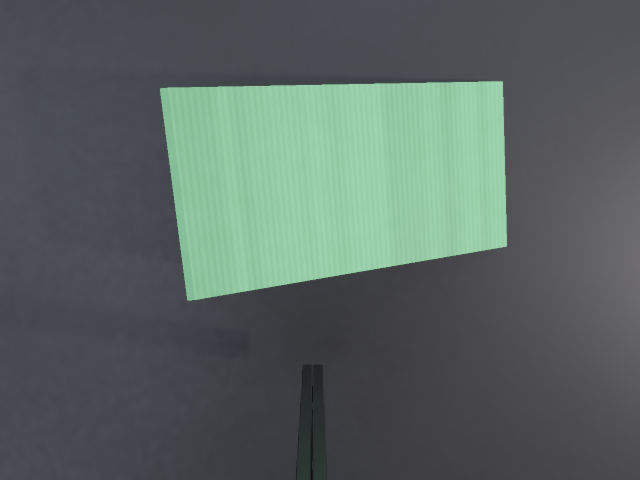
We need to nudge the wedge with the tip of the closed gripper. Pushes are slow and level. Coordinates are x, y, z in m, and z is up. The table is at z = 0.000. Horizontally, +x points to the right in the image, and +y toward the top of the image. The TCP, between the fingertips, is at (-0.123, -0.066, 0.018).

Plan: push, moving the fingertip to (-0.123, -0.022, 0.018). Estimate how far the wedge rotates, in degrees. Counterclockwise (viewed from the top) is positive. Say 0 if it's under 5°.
0

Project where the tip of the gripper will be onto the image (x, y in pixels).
(313, 242)
